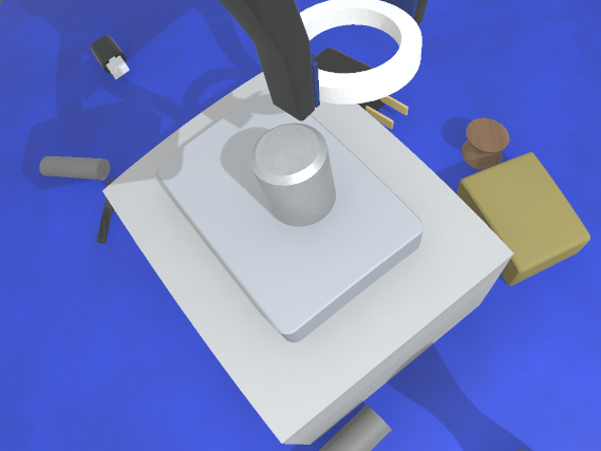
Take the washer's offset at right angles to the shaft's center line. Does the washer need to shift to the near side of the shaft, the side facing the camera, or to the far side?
near

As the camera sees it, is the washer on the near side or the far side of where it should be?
the far side

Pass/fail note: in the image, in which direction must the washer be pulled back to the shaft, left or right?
Left
